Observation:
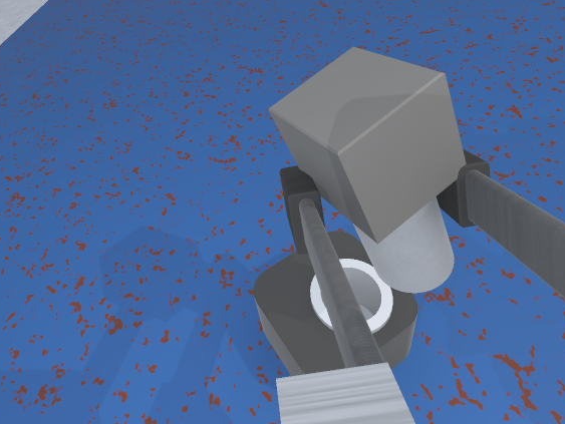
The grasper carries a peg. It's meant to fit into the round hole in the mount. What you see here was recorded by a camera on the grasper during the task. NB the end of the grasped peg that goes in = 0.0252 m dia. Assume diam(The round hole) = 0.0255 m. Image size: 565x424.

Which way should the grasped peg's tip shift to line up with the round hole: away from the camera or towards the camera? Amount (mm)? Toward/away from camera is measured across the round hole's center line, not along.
away, 9.2 mm
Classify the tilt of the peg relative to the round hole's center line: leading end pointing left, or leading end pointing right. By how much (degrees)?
right, 17°
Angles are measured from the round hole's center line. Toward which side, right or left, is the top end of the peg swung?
left
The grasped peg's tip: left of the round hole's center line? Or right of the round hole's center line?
right
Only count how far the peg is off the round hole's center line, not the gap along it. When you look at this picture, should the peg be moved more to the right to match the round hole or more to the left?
left
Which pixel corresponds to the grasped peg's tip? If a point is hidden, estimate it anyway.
(413, 261)
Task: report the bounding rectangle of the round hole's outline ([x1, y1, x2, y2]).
[320, 267, 381, 322]
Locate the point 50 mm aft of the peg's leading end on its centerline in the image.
(372, 157)
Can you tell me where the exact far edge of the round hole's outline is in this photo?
(353, 267)
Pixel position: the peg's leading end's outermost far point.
(413, 234)
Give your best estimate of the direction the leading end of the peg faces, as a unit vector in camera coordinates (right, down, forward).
[0.45, 0.74, 0.51]
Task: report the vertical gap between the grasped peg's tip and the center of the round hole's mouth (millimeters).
46.4 mm
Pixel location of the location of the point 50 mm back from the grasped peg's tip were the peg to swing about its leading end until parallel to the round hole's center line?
(430, 153)
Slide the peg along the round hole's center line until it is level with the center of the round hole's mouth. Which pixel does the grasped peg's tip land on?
(402, 326)
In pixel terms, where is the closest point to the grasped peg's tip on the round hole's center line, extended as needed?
(350, 228)
